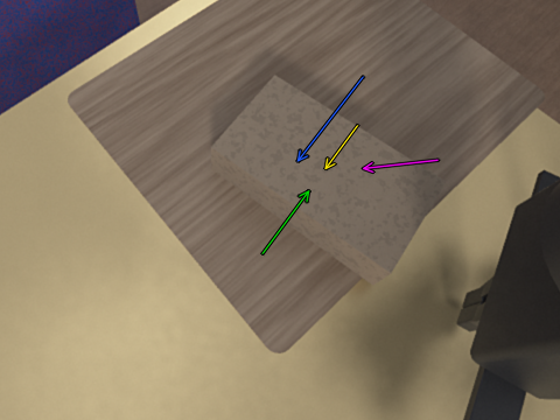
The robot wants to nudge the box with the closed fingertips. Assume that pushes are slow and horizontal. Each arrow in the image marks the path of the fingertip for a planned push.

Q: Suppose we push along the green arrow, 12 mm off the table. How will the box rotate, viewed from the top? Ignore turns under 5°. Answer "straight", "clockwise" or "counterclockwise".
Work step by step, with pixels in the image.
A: The push goes from (262, 253) to (308, 191).
In the image, it goes mostly up.
The center of mass is at (321, 175).
The push's line passes through the center of mass.
Pushing up, through the center of mass, slides it with almost no turn.
Answer: straight
